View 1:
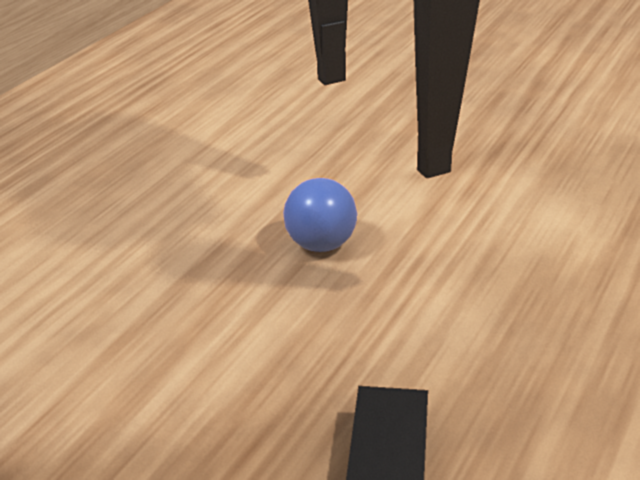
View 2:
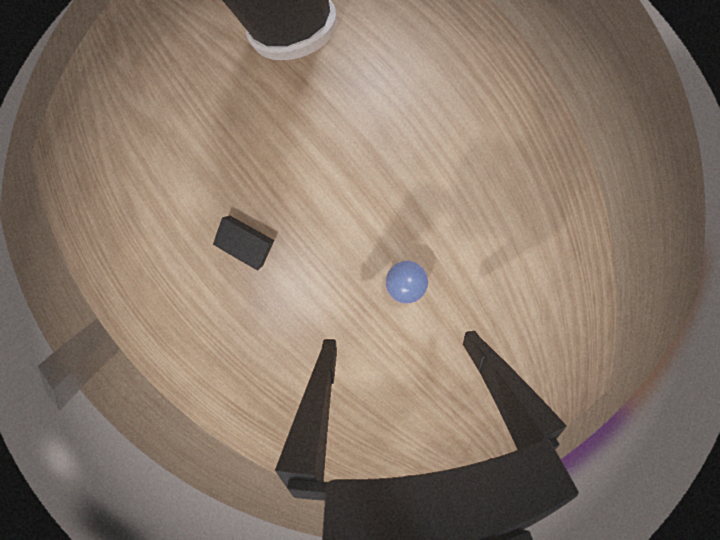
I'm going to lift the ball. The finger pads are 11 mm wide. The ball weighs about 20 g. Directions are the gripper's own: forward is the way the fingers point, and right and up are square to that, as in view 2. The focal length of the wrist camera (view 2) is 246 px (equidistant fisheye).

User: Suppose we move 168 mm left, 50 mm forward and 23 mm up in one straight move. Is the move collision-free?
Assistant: Yes.

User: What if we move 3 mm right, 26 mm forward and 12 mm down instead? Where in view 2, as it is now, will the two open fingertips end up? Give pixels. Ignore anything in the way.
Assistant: (343, 339) and (454, 332)

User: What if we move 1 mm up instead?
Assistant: (336, 345) and (463, 337)
